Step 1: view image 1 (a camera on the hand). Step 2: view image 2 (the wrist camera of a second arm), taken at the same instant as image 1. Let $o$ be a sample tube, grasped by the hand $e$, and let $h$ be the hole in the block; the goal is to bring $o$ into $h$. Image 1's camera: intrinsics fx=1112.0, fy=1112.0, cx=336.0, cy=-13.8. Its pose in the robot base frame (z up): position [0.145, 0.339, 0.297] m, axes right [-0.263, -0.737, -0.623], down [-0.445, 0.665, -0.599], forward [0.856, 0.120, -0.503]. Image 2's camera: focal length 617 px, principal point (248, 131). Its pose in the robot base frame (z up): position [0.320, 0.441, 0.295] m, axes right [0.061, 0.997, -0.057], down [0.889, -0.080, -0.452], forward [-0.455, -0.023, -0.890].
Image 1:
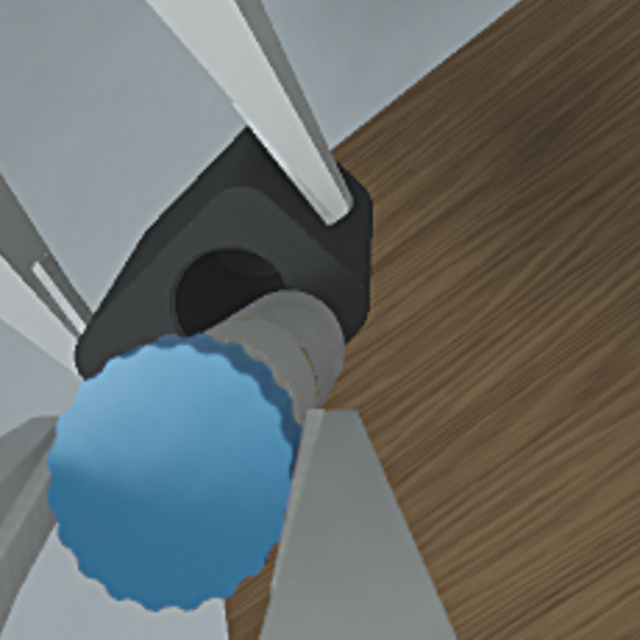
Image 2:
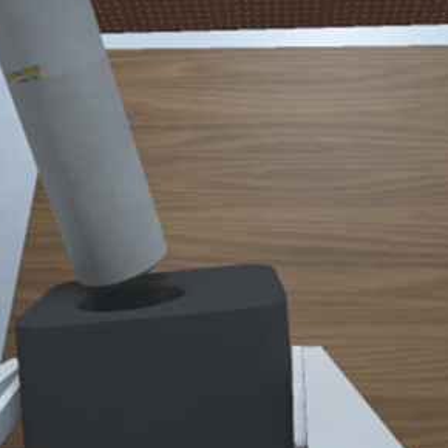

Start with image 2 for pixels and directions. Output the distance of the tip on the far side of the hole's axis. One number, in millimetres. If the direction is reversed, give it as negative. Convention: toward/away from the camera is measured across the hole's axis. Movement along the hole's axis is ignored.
+11.9
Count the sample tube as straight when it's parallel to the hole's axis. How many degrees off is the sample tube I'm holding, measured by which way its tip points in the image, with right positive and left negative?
13°
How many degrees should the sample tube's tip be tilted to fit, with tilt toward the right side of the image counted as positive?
-13°
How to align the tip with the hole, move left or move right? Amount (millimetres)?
Right, 1.0 mm
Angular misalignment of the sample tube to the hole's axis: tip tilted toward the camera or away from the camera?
Away
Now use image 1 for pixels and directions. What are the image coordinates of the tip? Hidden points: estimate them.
(289, 347)
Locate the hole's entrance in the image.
(231, 306)
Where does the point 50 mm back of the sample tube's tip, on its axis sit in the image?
(237, 403)
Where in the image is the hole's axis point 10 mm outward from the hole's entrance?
(223, 330)
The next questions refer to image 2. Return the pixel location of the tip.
(123, 265)
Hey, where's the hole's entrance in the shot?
(131, 294)
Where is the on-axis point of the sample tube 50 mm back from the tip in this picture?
(46, 34)
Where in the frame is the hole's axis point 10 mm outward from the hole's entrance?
(127, 243)
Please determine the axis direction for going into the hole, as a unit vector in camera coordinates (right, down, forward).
[0.08, 1.00, -0.01]
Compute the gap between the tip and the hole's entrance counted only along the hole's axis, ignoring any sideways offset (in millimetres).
3.6 mm
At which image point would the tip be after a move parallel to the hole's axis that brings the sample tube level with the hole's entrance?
(125, 282)
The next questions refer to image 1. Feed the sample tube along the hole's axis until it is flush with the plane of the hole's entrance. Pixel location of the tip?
(290, 338)
